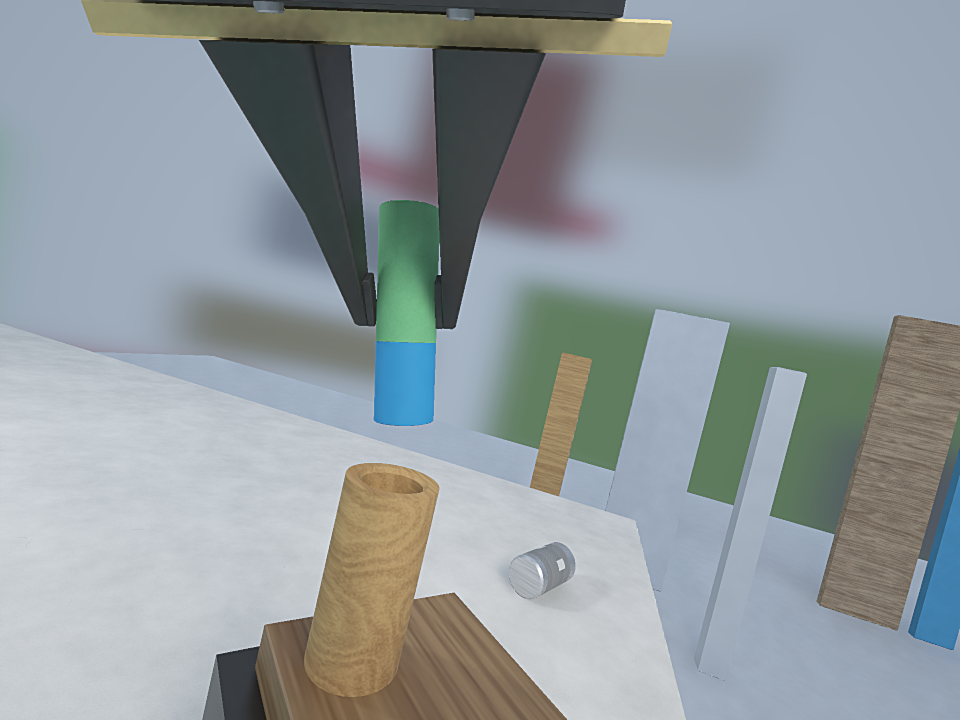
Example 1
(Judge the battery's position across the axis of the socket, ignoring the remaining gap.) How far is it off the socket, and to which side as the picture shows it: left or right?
0.9 mm to the left
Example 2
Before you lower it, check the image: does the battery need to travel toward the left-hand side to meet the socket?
No
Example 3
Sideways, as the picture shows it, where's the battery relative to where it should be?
Too far left
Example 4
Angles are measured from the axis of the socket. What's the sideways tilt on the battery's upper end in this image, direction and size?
Left, 11°
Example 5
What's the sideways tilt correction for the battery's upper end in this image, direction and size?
Right, 11°
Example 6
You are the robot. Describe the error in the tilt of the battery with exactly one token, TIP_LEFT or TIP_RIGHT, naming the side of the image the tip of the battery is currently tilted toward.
TIP_RIGHT
